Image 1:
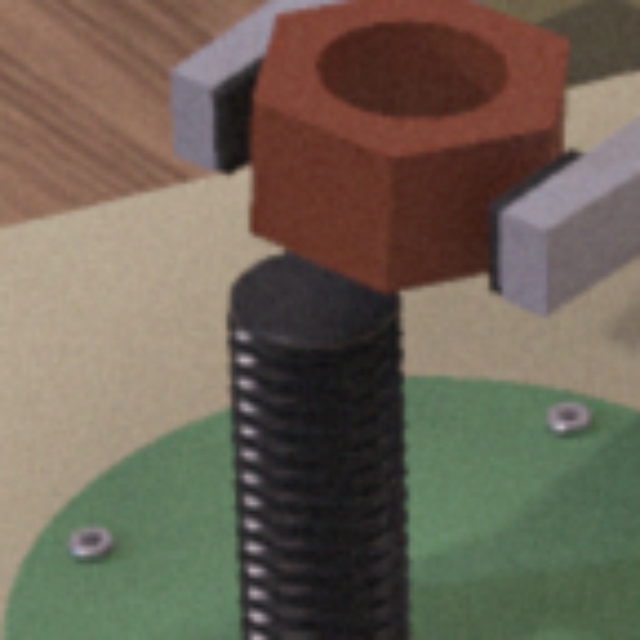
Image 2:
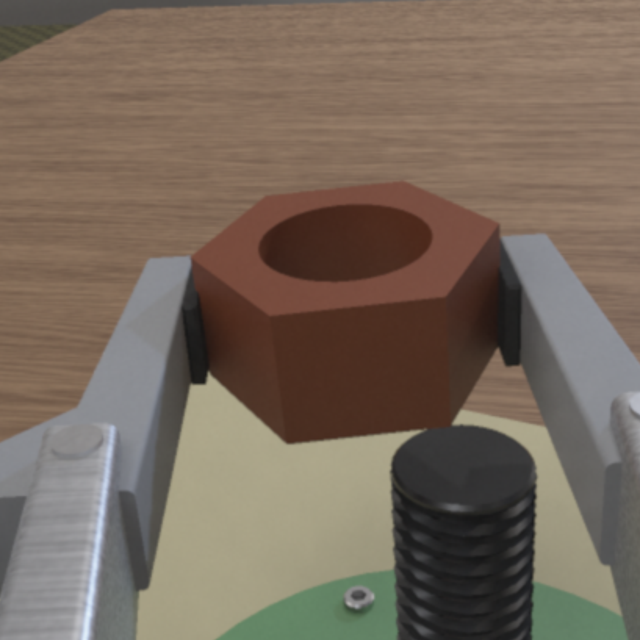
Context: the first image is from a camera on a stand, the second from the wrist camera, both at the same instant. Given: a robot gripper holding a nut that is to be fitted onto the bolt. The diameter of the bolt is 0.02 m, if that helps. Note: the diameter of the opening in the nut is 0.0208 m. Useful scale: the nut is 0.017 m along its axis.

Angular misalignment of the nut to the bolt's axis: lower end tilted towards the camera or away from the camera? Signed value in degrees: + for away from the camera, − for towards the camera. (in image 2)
3

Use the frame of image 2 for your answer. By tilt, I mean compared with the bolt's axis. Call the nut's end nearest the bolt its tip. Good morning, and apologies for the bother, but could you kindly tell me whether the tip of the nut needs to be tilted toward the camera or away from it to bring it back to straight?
Toward

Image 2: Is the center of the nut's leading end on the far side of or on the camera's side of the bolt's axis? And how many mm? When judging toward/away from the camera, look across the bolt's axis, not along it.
1.5 mm to the camera's side

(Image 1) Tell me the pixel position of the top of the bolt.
(313, 293)

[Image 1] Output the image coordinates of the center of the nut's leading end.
(407, 205)

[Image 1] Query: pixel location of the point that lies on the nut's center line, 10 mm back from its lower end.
(410, 125)

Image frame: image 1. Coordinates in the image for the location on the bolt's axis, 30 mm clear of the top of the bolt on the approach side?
(305, 62)

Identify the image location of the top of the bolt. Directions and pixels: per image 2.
(462, 462)

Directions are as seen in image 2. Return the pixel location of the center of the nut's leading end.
(355, 360)

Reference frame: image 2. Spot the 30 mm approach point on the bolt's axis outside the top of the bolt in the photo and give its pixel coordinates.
(461, 256)

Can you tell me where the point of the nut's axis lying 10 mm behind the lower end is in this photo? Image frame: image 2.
(349, 291)

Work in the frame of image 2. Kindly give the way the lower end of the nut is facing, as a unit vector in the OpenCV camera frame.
[0.10, 0.89, 0.45]

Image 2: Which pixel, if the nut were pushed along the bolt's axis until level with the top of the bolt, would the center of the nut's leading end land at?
(361, 470)

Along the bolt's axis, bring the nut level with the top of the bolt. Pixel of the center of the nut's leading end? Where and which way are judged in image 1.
(410, 333)

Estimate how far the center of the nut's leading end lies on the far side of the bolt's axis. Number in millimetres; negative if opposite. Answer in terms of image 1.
-8.5

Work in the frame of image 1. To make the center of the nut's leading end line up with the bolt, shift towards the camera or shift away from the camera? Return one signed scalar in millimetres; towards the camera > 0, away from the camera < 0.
-8.5
